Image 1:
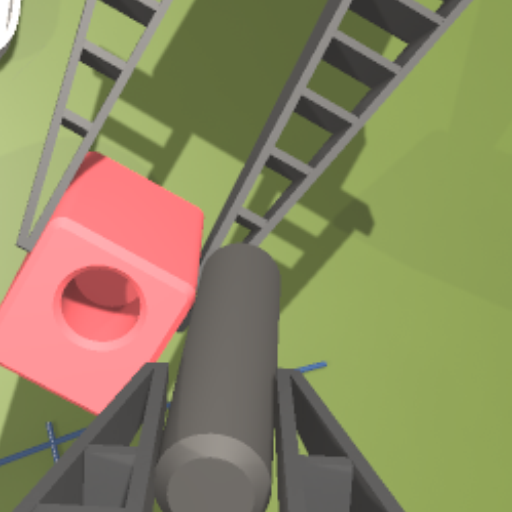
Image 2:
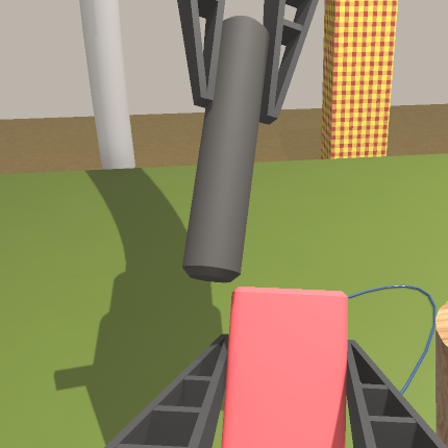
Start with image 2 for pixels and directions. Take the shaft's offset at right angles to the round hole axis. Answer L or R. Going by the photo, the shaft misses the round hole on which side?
L

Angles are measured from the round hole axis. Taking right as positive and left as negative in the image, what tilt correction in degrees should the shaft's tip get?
3°

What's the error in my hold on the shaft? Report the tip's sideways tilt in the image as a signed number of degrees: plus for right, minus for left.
-3°

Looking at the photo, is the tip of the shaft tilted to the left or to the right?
To the left.

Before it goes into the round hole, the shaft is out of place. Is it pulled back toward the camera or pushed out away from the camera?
Pulled back

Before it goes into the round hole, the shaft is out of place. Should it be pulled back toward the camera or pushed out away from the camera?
Pushed out
